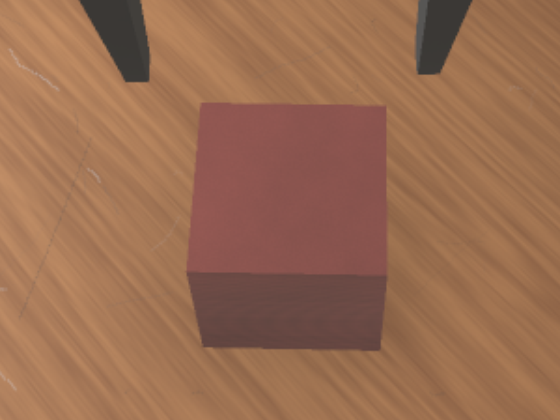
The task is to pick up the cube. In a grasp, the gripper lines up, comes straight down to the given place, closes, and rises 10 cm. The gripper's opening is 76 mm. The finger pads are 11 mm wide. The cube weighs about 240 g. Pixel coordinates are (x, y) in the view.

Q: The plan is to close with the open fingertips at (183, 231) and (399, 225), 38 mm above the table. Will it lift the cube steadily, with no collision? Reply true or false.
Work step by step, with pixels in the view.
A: Way in: clear.
The fingers overlap it by 27 mm from their tips.
Width at the pads: 64 mm
Once gripped, the pads press on it head-on.
Weight: about 240 g
Center of mass: (292, 229), 3 mm horizontally from the middle of where it's gripped
The pads can hold that.
Answer: true
